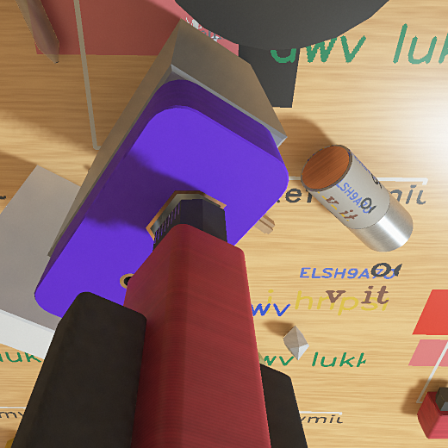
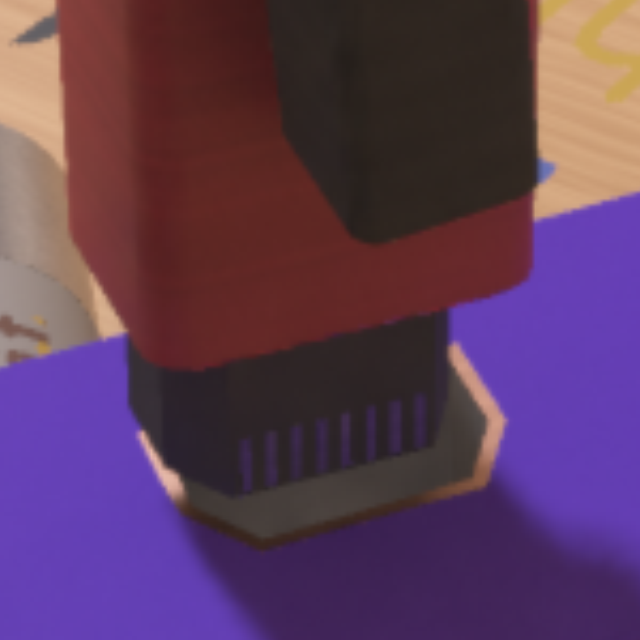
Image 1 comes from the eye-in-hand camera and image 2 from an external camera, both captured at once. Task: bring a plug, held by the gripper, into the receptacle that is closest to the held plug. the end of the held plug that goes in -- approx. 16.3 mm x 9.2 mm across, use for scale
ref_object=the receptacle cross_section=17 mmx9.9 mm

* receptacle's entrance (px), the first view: (181, 220)
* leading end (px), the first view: (186, 223)
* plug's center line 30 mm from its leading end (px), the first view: (178, 381)
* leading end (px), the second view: (301, 425)
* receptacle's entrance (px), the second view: (335, 452)
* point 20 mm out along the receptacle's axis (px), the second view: (315, 156)
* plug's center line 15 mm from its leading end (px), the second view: (298, 195)
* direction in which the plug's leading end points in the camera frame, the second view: [0.02, 0.82, 0.57]
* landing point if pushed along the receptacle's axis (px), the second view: (304, 459)
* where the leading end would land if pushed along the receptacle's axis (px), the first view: (186, 216)
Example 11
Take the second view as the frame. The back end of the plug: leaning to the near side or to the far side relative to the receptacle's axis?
far side
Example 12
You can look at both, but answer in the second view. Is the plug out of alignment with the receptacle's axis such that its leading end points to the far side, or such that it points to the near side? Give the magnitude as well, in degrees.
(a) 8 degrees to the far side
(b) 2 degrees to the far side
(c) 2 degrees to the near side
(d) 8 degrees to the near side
c
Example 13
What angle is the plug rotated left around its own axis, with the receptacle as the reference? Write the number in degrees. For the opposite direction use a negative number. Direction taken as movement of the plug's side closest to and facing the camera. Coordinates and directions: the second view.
-1
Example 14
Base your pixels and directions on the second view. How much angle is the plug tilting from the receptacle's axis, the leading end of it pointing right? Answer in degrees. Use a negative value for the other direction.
-3
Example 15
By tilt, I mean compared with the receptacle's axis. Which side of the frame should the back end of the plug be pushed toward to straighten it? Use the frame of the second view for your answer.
Left
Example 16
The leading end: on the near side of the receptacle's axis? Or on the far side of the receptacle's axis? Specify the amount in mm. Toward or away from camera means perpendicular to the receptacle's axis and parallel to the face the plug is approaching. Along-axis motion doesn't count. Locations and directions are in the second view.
0 mm
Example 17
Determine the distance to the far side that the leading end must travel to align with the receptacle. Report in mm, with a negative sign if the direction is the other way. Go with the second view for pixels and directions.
0
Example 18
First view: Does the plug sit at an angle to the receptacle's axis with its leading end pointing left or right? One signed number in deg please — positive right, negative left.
1
